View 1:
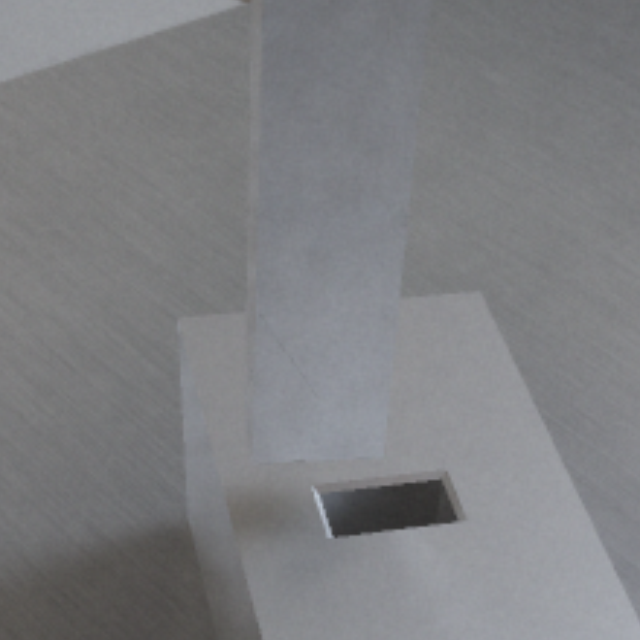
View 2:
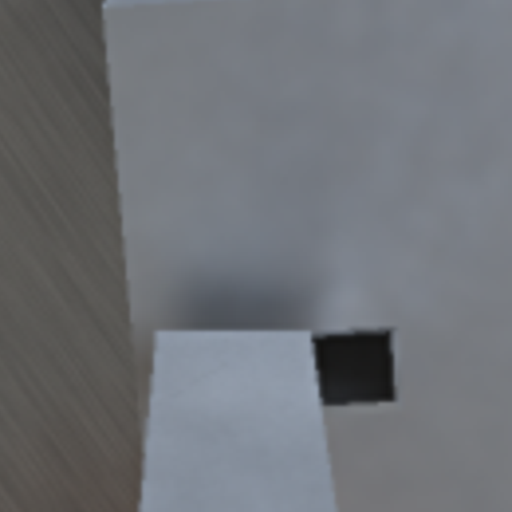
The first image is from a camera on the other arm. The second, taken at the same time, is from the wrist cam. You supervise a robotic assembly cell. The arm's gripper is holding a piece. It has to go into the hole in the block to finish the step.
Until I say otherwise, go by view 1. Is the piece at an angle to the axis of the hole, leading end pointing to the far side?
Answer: No
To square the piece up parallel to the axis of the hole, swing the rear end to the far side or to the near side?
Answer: Near side
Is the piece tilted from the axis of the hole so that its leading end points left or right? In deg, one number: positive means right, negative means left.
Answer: -1
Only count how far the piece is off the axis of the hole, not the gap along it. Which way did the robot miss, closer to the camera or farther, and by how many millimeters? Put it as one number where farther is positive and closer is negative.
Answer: +2.4 mm
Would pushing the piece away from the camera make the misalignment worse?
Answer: Yes
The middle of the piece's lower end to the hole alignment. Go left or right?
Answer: Right
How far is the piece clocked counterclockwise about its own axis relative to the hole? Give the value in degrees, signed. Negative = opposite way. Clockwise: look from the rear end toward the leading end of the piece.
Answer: -4
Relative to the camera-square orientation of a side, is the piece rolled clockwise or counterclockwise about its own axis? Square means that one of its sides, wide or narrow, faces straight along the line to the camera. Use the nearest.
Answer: Counterclockwise
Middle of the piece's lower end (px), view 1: (313, 443)
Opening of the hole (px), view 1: (389, 502)
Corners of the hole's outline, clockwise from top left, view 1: (319, 488), (442, 474), (459, 517), (333, 533)
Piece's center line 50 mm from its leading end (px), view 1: (332, 125)
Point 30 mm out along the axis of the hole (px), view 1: (402, 340)
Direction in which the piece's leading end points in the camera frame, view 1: [-0.11, 0.68, 0.72]
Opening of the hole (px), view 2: (319, 374)
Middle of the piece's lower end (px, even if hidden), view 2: (233, 365)
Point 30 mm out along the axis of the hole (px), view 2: (325, 473)
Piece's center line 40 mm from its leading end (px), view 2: (236, 497)
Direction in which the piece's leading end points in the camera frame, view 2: [-0.03, -0.21, 0.98]
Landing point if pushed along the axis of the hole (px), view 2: (234, 340)
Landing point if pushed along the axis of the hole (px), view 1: (311, 487)
